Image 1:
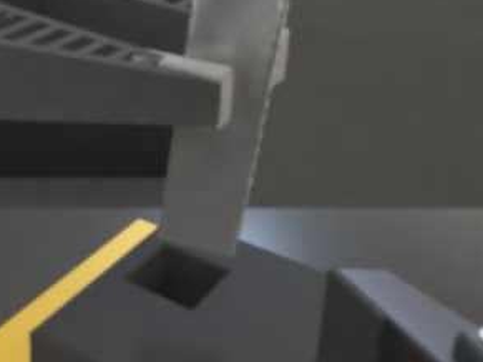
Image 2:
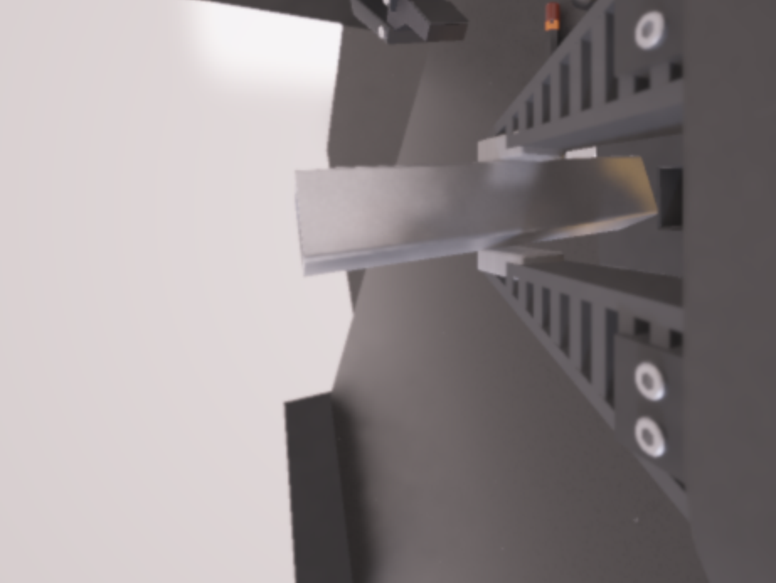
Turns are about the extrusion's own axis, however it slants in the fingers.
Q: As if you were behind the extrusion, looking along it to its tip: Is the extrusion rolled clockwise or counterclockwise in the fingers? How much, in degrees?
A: 18 deg counterclockwise
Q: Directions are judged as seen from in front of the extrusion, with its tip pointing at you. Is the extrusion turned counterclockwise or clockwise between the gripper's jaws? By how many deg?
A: 18 deg clockwise
